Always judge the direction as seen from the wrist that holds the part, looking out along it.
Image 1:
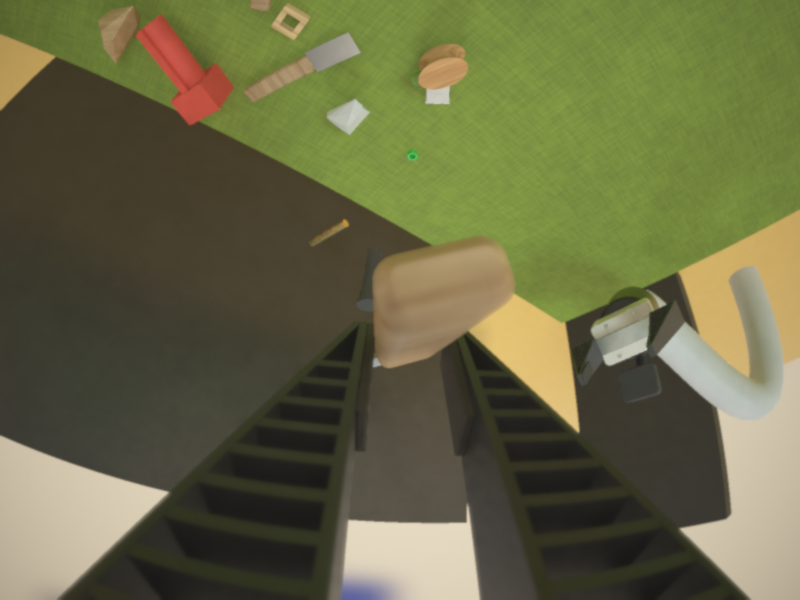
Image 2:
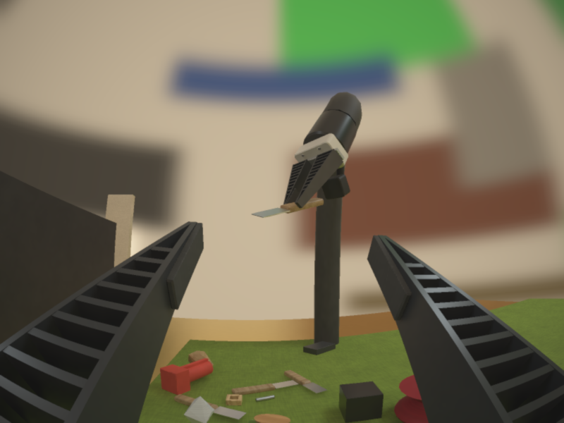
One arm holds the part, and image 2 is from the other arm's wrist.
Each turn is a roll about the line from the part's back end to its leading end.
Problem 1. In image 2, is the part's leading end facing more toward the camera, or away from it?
toward

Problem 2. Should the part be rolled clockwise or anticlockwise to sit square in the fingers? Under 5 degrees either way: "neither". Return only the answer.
clockwise

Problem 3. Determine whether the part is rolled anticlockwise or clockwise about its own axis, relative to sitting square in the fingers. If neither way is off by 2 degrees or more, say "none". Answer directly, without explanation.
anticlockwise
